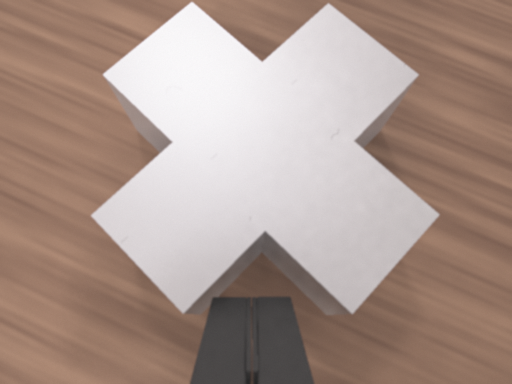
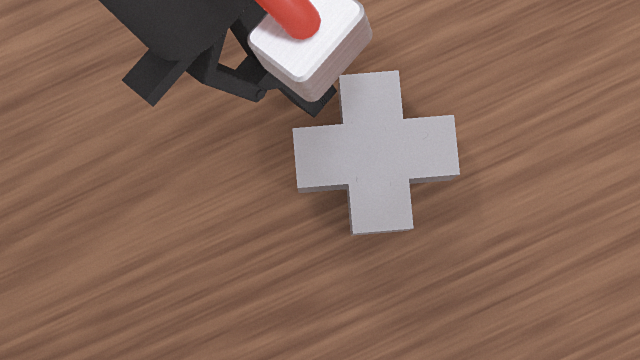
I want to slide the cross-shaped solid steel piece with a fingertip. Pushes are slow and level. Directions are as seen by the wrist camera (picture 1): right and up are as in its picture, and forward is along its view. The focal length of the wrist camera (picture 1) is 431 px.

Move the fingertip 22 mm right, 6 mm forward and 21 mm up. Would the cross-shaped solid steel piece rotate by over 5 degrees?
Yes.
